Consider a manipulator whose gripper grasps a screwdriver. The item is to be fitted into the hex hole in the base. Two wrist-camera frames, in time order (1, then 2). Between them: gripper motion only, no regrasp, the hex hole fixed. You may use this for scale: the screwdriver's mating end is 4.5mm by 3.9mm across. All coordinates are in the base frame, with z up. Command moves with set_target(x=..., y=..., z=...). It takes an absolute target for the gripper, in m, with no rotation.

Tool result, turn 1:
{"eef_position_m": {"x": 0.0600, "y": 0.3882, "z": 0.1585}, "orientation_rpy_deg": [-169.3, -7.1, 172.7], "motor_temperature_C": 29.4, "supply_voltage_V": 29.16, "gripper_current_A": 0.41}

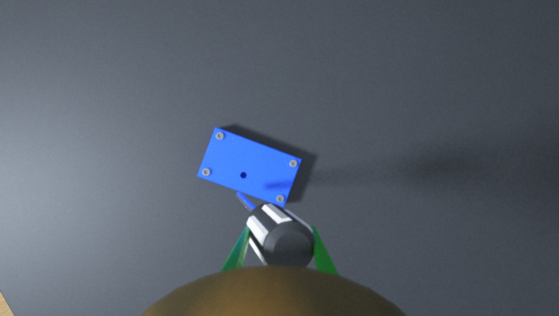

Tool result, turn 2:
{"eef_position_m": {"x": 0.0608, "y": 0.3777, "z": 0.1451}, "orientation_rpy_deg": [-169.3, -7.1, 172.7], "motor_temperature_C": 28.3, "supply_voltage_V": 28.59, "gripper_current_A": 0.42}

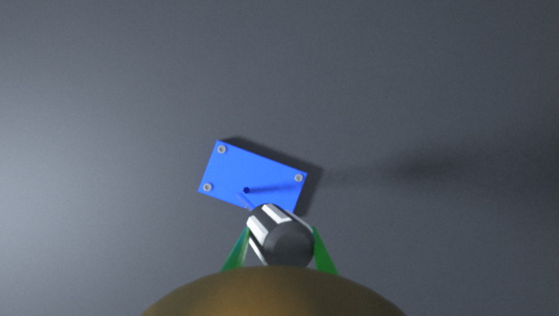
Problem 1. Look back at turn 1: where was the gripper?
{"x": 0.0600, "y": 0.3882, "z": 0.1585}
